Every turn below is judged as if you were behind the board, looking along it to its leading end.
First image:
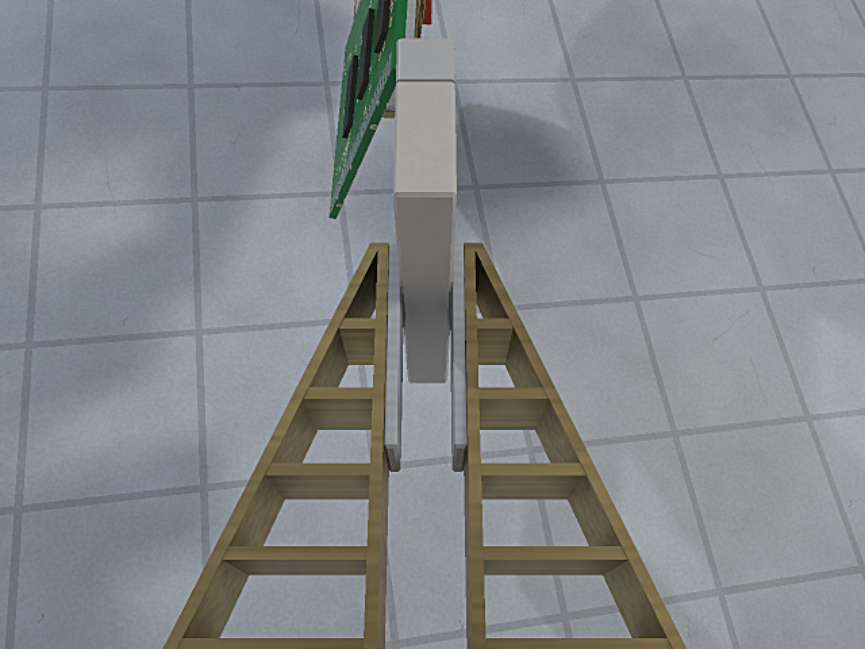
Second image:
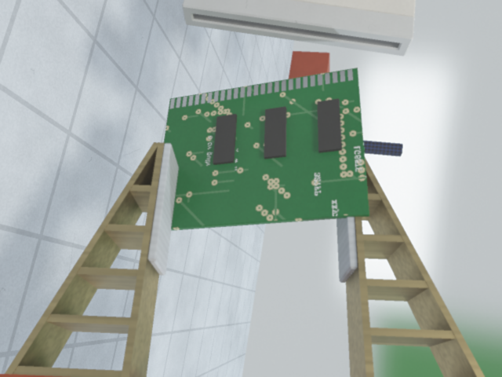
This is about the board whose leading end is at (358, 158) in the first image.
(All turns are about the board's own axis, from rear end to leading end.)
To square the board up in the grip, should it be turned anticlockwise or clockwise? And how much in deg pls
Clockwise, 17.1°
